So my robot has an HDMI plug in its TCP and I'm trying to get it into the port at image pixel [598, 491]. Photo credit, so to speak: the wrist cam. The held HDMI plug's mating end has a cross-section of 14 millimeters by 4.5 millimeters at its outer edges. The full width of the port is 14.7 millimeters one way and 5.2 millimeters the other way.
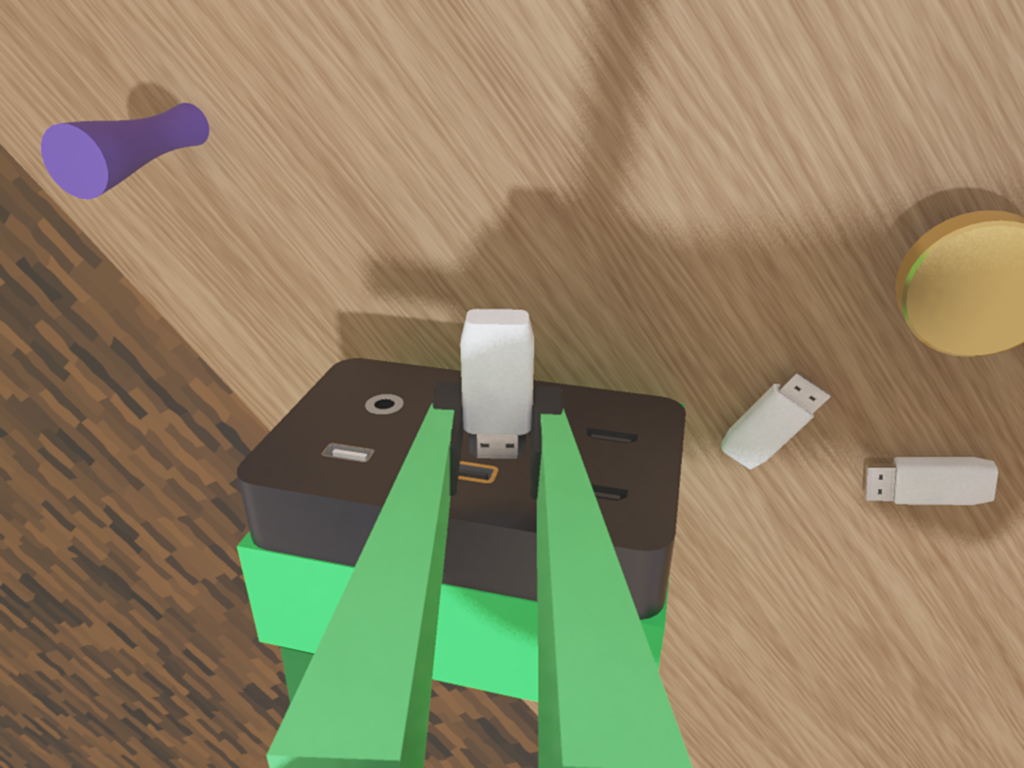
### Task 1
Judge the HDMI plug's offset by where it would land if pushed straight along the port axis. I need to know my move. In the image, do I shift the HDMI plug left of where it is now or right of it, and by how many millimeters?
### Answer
Right of it, 26 mm
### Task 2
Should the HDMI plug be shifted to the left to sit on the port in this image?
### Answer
No
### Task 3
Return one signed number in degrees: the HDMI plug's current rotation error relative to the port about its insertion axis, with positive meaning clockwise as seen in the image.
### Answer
-13
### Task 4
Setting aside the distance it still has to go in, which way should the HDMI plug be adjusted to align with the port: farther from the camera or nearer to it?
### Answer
Nearer
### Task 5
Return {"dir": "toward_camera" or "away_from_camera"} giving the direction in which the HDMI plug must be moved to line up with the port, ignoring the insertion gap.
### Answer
{"dir": "toward_camera"}
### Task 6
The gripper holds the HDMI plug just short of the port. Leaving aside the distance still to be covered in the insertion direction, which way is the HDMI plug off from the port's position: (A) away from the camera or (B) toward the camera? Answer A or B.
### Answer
A
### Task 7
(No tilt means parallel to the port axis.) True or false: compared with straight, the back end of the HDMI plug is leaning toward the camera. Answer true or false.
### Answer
true
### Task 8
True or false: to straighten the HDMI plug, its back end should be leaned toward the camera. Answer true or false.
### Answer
false
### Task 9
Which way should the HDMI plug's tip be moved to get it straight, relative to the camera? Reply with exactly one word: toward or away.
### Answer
toward
